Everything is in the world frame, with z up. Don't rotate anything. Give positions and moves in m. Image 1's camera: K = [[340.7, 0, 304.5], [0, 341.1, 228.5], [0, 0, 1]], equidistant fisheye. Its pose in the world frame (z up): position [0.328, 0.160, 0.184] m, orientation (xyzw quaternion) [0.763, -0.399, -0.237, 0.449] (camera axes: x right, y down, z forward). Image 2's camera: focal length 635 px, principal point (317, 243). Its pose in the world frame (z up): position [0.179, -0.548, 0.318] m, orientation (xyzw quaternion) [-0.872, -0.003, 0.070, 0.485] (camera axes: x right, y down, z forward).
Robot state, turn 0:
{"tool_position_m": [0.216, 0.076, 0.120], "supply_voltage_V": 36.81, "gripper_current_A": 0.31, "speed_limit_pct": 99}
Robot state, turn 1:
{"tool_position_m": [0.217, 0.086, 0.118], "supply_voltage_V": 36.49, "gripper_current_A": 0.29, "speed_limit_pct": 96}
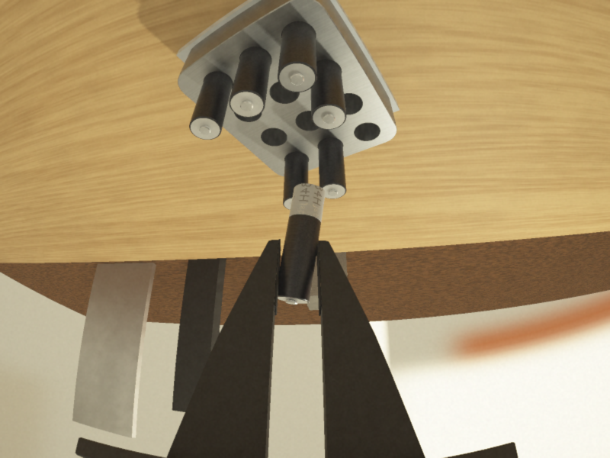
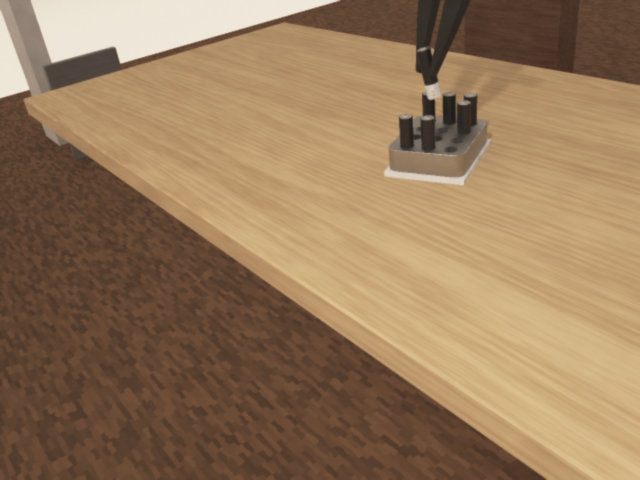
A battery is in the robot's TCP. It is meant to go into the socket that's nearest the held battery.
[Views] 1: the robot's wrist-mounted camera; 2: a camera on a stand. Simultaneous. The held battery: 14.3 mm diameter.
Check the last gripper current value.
0.29 A
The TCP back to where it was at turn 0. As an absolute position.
[0.216, 0.076, 0.120]
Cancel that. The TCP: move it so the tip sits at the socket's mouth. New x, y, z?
[0.217, 0.086, 0.072]
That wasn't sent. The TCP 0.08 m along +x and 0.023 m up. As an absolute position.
[0.297, 0.086, 0.141]
